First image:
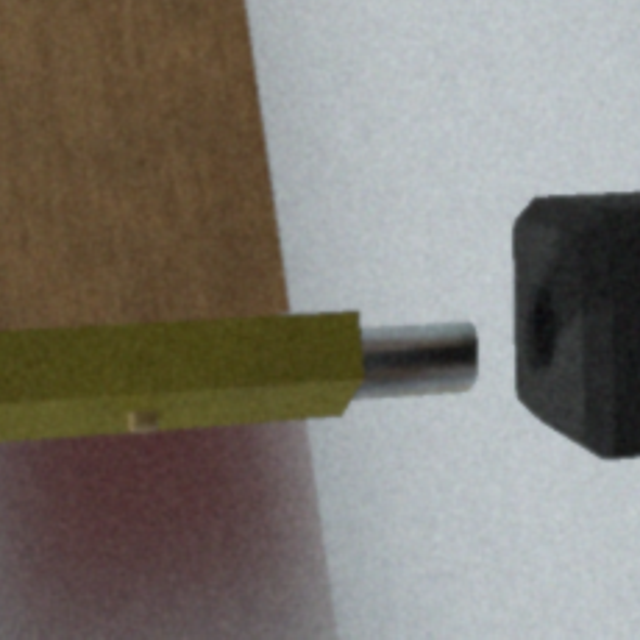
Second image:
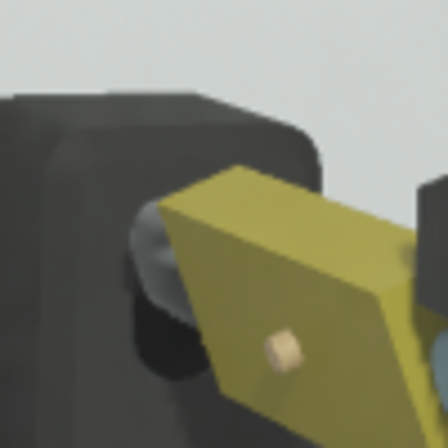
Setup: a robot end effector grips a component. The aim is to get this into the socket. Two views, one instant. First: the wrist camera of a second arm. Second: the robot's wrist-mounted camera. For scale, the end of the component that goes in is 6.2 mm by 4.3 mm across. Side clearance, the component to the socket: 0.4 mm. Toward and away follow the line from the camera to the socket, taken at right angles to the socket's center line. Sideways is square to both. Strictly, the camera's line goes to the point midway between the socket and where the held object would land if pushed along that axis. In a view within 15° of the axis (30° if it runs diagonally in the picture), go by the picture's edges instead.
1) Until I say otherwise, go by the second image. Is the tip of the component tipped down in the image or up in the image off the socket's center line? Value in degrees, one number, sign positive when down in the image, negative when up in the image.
0
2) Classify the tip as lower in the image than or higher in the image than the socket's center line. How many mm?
Higher, 3 mm
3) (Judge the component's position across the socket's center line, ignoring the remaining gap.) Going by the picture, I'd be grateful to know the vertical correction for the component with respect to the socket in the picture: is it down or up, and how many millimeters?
Down, 3 mm
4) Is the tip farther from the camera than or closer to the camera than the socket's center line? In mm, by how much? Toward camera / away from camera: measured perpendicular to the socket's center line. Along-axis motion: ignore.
Closer, 4 mm
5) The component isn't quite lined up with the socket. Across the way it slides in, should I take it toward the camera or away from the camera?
away
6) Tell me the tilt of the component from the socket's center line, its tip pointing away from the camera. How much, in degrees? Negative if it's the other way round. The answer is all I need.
0
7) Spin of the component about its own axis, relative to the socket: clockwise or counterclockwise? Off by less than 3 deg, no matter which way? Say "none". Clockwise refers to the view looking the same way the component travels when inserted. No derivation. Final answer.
Counterclockwise
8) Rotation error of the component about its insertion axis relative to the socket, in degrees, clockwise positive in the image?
-21
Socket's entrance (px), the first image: (541,326)
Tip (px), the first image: (470,356)
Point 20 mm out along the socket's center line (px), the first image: (239,347)
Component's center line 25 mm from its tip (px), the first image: (90,381)
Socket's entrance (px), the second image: (183,315)
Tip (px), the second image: (172,253)
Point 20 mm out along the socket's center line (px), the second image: (327,387)
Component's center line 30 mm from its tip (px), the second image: (409,359)
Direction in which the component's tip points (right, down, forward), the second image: [-0.43, -0.01, 0.90]
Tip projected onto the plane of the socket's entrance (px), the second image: (146,241)
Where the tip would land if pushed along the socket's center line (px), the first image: (528,352)
